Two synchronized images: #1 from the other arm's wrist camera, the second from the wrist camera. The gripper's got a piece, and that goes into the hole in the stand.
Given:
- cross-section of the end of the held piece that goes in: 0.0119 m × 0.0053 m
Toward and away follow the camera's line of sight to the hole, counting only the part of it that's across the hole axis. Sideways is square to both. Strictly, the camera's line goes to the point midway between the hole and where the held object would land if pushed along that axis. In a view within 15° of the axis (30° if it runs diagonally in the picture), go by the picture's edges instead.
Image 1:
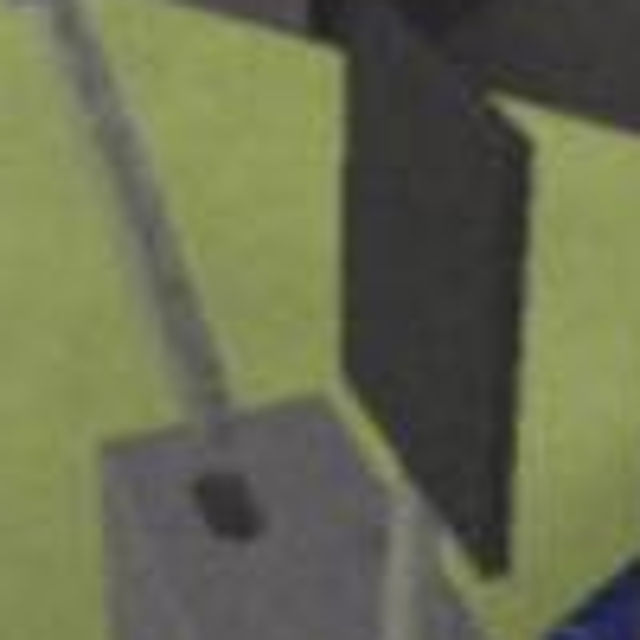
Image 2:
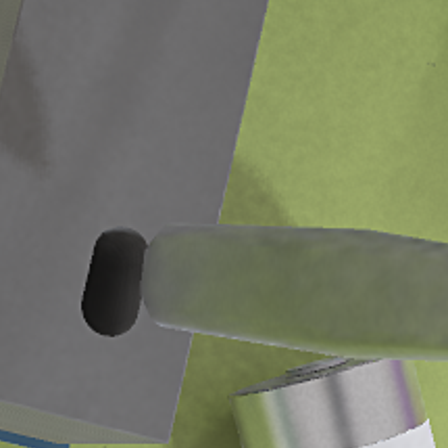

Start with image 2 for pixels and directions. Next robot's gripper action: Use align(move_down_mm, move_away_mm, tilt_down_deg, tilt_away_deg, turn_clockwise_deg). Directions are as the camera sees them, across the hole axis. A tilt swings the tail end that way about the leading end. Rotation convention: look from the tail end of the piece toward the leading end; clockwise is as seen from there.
align(-1.0, -1.4, -14, -8, 9)
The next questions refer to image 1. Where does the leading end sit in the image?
x=214, y=432
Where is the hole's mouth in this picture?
x=229, y=504
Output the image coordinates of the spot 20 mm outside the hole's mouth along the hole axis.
x=225, y=364
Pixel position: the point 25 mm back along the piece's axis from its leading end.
x=147, y=253
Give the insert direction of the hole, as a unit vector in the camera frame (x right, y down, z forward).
[0.02, 0.89, 0.46]
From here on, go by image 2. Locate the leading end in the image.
x=154, y=273
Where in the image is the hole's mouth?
x=116, y=281
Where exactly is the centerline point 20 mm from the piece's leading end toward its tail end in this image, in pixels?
x=247, y=283
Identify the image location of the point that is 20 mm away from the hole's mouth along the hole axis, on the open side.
x=163, y=260
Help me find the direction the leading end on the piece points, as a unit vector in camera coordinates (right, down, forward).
[-0.56, -0.18, 0.81]
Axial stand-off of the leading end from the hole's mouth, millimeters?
11 mm
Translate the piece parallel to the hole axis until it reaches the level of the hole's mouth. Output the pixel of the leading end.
x=128, y=284
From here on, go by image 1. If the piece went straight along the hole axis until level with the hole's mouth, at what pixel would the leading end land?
x=216, y=508
